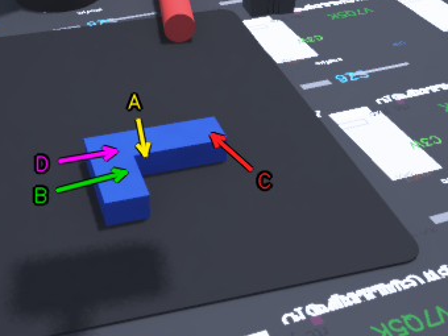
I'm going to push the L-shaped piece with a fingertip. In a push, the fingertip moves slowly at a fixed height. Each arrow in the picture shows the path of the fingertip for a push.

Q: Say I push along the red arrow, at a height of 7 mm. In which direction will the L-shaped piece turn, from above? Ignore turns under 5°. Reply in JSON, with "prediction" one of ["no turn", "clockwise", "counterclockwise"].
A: {"prediction": "counterclockwise"}
